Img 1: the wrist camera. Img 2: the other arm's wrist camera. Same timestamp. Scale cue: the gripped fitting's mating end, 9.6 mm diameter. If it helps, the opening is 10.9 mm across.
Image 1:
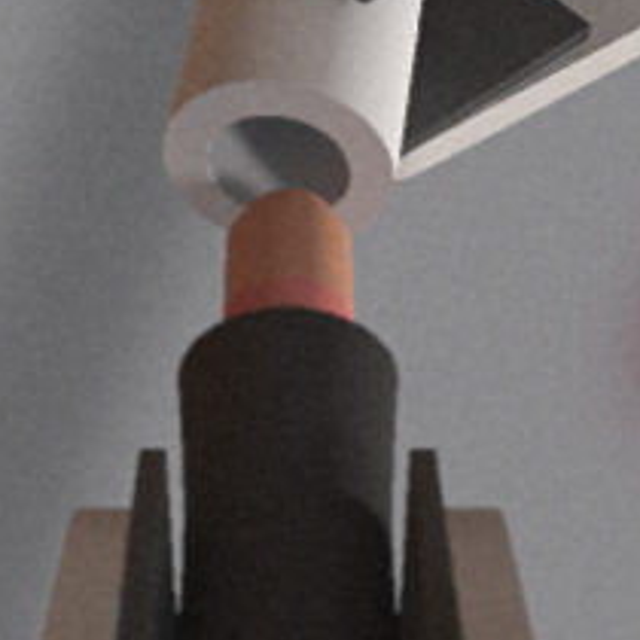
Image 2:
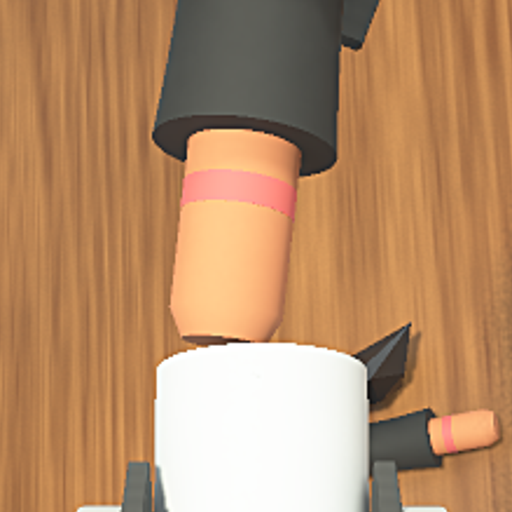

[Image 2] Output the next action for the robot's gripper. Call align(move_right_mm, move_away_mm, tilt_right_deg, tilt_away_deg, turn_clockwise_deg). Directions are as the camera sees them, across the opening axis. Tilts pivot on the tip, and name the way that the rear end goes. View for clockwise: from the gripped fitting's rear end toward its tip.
align(3.3, 1.0, -6, 8, 0)
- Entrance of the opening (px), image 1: (278, 169)
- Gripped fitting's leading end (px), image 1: (288, 223)
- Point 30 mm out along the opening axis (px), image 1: (212, 505)
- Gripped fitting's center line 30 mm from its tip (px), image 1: (287, 540)
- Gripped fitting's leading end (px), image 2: (223, 343)
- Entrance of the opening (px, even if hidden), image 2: (261, 374)
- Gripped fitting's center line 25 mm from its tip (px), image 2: (256, 48)
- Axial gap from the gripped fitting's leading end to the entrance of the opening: 2.4 mm
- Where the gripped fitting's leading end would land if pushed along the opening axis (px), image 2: (223, 371)
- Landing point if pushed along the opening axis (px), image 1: (292, 199)

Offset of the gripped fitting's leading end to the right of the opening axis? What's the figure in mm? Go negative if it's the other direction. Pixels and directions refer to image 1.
1.5

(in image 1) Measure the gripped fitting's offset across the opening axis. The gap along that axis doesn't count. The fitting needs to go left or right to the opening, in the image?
Left

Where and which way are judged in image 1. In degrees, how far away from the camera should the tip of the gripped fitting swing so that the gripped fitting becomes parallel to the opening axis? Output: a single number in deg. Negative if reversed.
-8
